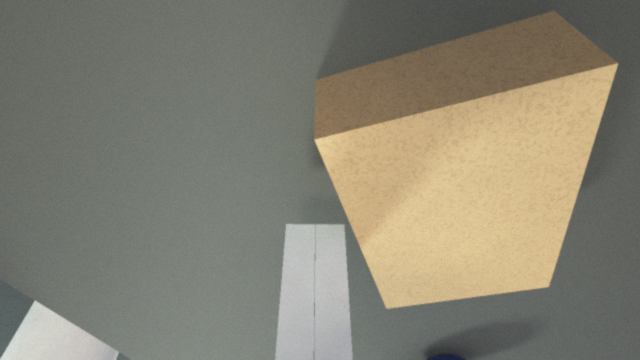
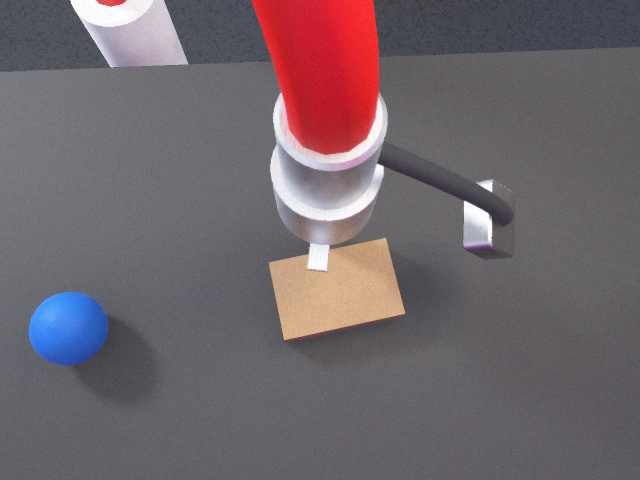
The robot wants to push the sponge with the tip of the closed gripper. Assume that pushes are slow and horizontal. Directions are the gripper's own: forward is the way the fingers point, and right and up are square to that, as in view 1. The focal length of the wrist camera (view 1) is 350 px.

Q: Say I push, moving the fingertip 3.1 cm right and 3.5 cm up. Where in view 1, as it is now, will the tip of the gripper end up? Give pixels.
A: (409, 173)

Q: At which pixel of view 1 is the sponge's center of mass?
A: (448, 198)

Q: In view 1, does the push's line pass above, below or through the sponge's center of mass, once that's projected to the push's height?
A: Above it

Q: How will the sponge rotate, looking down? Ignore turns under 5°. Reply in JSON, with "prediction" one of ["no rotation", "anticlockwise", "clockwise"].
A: {"prediction": "clockwise"}

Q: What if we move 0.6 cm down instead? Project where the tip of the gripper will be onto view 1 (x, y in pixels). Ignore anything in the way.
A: (315, 244)

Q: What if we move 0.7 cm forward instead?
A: (315, 221)

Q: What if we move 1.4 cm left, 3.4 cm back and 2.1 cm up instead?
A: (264, 290)

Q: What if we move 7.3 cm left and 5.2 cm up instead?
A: (65, 128)
